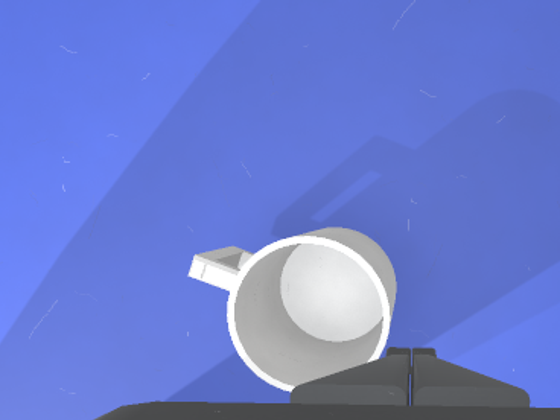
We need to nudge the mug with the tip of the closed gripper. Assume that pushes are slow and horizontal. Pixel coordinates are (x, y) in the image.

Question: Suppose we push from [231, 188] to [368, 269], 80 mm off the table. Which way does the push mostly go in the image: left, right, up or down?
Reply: right

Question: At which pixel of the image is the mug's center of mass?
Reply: [317, 294]

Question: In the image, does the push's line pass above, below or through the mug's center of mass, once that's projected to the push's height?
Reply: Above it

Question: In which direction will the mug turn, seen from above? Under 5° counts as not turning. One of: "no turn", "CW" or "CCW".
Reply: CW
